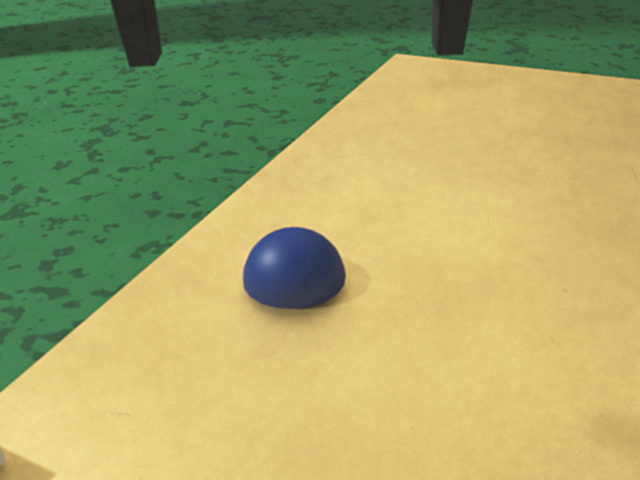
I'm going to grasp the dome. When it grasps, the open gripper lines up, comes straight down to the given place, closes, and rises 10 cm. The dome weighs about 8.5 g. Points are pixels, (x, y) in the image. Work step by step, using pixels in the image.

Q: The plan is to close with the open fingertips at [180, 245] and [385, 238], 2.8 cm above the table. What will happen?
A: Way in: clear.
Between the pads: nothing. They close 1.7 cm short of it.
Answer: The fingers miss it, and close on air.
